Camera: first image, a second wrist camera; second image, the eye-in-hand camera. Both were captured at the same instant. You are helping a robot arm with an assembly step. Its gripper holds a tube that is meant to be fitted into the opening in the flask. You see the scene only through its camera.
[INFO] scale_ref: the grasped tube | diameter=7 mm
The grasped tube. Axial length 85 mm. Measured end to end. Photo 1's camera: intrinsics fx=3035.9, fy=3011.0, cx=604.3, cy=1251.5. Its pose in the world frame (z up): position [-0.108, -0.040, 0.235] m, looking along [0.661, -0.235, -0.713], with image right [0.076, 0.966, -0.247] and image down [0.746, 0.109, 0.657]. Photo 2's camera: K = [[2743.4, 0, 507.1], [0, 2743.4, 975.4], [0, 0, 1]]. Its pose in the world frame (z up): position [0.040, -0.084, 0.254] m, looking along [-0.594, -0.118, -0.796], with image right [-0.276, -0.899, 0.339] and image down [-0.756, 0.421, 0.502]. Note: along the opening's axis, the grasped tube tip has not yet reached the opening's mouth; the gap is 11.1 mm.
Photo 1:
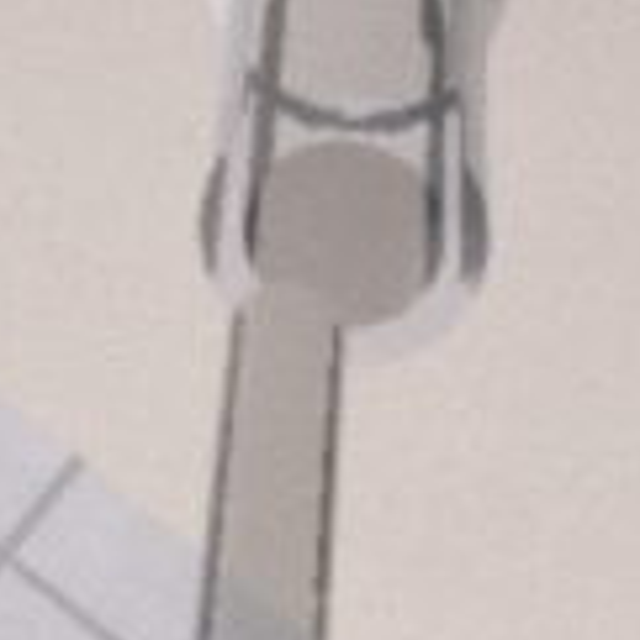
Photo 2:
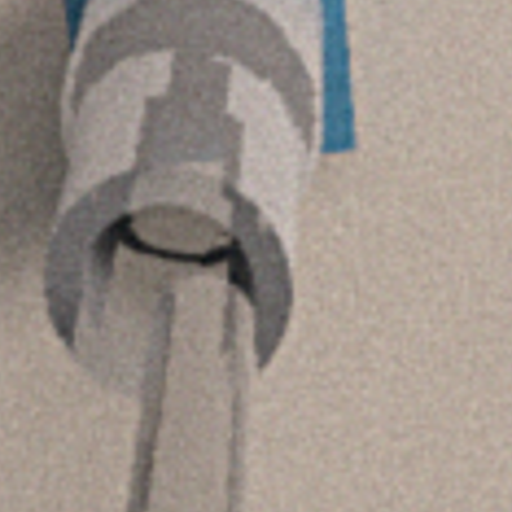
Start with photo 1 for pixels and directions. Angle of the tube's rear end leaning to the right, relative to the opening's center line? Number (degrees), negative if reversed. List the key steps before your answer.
Tip at (286, 336)
20 mm back along its center line: (271, 518)
If it were straight, that would be at (273, 518)
The difference has a component of 1.7 px to the left
At about 18.59 px/mm, that's 1.7 / 18.59 = 0.1 mm
Its rear end leans asin(0.1 / 20) = 0° that way
Final answer: 0
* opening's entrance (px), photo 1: (344, 236)
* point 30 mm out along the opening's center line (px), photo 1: (331, 496)
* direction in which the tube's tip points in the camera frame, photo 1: [-0.03, -0.71, 0.70]
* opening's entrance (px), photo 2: (168, 289)
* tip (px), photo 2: (203, 324)
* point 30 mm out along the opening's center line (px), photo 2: (145, 450)
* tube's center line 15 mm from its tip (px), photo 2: (195, 406)
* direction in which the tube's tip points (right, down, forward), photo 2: [-0.06, -0.55, 0.84]
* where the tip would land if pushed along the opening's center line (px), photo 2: (209, 270)
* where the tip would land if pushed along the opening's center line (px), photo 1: (293, 247)
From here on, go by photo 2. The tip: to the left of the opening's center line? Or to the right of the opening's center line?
right
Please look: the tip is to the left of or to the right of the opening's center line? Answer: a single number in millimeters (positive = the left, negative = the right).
-2.7
